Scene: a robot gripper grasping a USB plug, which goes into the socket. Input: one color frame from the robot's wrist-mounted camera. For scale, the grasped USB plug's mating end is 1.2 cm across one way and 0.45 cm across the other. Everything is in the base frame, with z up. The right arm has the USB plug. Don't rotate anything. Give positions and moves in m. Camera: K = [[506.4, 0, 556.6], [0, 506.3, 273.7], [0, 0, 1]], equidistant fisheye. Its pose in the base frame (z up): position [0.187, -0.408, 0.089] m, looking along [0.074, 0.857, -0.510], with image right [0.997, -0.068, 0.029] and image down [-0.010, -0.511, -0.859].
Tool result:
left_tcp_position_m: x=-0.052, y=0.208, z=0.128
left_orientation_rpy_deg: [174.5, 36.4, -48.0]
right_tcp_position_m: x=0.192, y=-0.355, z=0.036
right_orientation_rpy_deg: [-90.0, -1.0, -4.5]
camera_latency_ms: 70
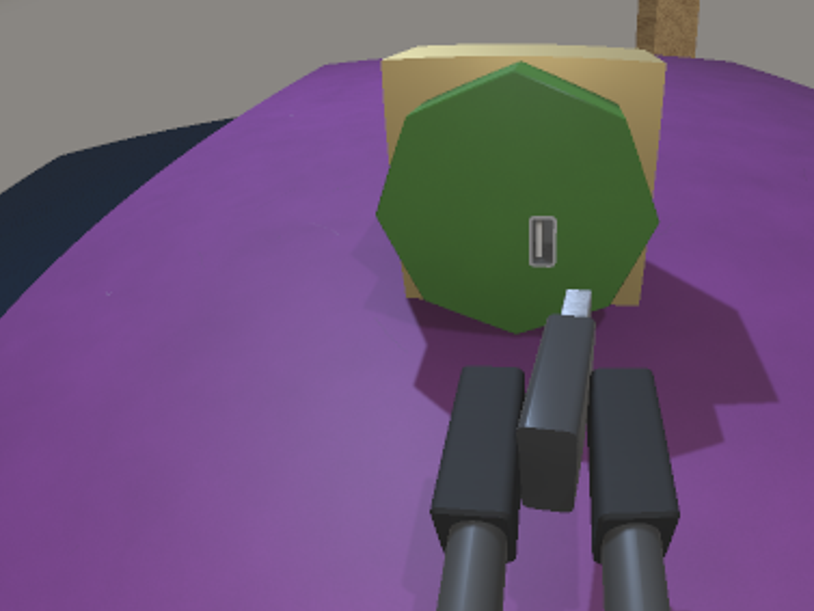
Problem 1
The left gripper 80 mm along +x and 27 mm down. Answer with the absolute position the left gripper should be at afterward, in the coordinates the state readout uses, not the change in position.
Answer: x=0.028, y=0.208, z=0.101
